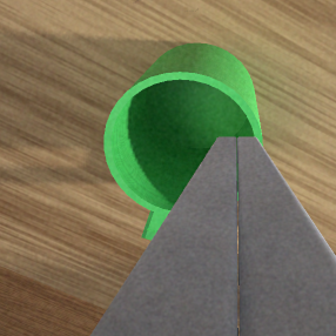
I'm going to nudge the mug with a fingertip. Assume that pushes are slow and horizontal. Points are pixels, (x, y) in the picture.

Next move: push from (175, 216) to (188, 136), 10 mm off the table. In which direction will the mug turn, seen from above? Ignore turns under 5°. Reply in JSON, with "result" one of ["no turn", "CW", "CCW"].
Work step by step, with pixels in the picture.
In the picture, it goes mostly up.
The center of mass is at (190, 125). Projected to the push's height, it's at (194, 112).
The push's line passes through the center of mass.
Pushing up, through the center of mass, slides it with almost no turn.
Answer: {"result": "no turn"}
